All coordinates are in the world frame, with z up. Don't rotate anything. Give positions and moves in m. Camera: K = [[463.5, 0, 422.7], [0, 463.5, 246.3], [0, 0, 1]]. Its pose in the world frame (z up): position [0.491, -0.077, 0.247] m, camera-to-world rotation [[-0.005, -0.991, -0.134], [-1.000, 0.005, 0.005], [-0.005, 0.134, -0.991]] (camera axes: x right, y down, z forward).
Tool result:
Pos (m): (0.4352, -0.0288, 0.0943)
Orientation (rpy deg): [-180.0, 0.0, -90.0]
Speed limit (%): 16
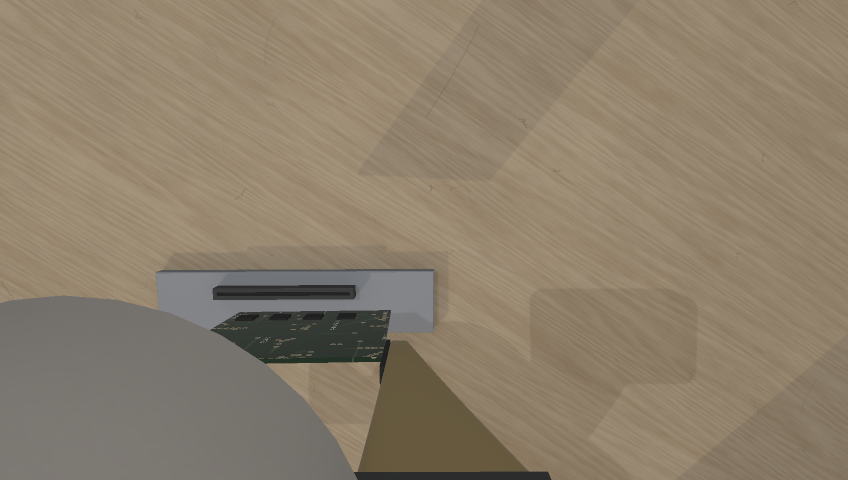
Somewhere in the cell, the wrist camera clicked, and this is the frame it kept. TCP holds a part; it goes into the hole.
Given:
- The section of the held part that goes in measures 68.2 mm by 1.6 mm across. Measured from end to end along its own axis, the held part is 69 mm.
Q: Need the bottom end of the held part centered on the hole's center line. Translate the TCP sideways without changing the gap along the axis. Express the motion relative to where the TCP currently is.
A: (0.0021, 0.0232, 0.0000)

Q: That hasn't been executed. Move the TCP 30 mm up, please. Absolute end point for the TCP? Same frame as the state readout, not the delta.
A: (0.4352, -0.0288, 0.1243)
